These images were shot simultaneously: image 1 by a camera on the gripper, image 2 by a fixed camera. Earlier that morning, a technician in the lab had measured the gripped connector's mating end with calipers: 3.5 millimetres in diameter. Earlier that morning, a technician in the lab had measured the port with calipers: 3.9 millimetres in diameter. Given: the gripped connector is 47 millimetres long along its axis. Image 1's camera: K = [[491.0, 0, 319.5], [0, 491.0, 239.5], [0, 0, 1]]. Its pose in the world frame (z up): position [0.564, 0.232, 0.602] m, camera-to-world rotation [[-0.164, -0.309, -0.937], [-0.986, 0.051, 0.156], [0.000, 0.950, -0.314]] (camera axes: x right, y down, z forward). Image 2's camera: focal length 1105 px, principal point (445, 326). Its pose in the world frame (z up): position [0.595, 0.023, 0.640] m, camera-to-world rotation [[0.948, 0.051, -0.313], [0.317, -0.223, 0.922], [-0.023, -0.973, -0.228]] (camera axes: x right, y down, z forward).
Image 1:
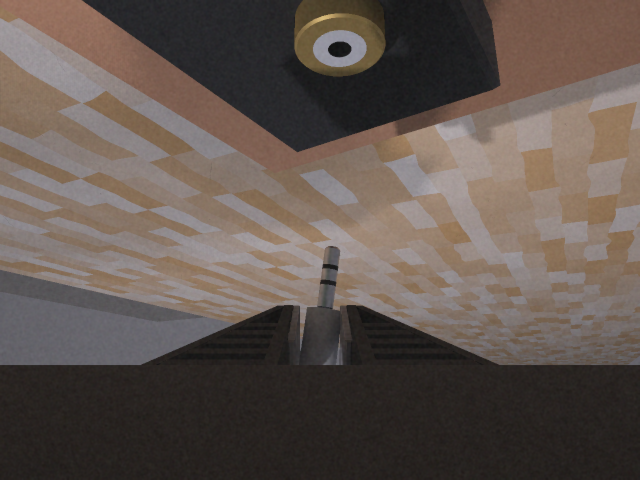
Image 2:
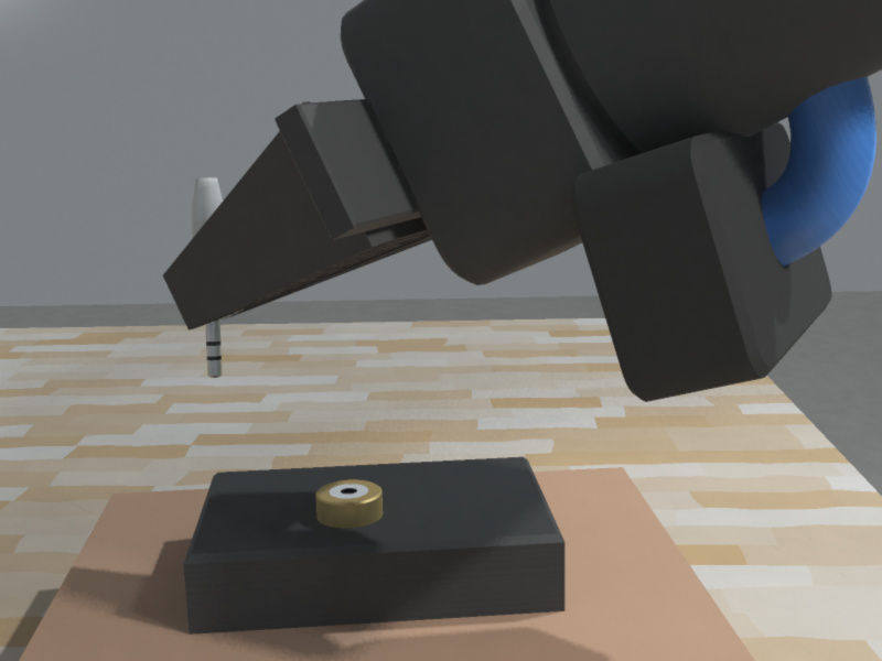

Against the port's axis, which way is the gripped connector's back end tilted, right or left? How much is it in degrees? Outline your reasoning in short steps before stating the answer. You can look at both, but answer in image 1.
Leading end at (332, 247)
20 mm back along its center line: (320, 337)
If it were straight, that would be at (333, 338)
The difference has a component of 12.9 px left
At about 4.71 px/mm, that's 12.9 / 4.71 = 2.7 mm
Its back end leans asin(2.7 / 20) = 8° that way, so its leading end points right
=> Left, 8 degrees
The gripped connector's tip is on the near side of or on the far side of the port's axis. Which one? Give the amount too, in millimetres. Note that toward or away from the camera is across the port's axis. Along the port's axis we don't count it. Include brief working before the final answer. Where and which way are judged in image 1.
Image 1: leading end at (332, 247), port at (339, 49)
Image 2: leading end at (215, 377), port at (348, 491)
Let g be the gap along the axis, d the offset away from image 1's camera, and s the offset to the right in image 1
s ≈ -1.7 mm
In image 1 it looks 41.2 mm out along the axis: 0.77 g + 0.64 d + 0.01 s = 41.2
In image 2 it looks -30.6 mm across the axis (right is positive): -0.85 d - 0.53 s = -30.6
Solving: g = 22.7 mm, d = 37.1 mm
=> Far side, 37.1 mm
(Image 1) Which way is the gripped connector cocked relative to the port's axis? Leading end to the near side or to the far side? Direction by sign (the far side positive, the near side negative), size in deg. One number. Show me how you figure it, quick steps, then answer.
Leading end at (332, 247)
20 mm back along its center line: (320, 337)
If it were straight, that would be at (333, 338)
The difference has a component of 0.9 px to the far side
At about 0.59 px/mm, that's 0.9 / 0.59 = 1.5 mm
Its back end leans asin(1.5 / 20) = 4° that way, so its leading end points to the near side
=> -4
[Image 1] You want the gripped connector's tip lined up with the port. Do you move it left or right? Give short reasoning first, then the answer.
Leading end at (332, 247), port at (339, 49)
Gap along the axis ≈ 22.8 mm
Pushed straight in, it lands at (332, 155)
Its miss has a component of 8.6 px left
Scale that way ≈ 4.95 px/mm
Offset = 8.6 / 4.95 = 1.7 mm
=> Right
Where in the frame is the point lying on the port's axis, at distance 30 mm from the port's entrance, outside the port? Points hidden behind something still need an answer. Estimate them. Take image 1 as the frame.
(342, 218)
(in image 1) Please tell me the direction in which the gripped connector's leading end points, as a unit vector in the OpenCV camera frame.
[0.13, -0.96, 0.24]
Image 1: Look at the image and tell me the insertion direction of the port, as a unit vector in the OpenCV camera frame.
[0.00, -0.95, 0.31]
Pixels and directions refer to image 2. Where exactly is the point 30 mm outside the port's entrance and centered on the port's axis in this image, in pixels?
(343, 364)
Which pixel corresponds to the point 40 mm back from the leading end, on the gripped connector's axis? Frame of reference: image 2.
(207, 209)
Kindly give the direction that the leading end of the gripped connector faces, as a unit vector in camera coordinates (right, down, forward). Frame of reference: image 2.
[0.03, 1.00, 0.07]
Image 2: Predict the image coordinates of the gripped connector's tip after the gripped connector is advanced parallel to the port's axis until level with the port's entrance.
(221, 467)
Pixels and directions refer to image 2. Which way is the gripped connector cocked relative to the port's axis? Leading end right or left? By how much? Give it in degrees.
Left, 1 degree
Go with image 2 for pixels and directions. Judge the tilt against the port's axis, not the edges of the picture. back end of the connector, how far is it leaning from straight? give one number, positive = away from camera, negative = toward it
+9°
